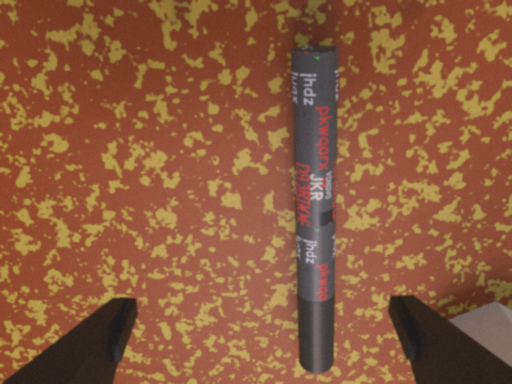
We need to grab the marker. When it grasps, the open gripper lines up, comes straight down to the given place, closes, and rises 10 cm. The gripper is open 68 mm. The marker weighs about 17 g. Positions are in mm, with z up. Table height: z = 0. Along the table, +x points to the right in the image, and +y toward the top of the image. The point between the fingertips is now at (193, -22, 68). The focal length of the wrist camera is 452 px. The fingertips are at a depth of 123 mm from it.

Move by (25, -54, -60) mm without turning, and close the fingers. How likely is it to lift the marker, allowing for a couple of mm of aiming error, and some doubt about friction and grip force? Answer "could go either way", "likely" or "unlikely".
could go either way
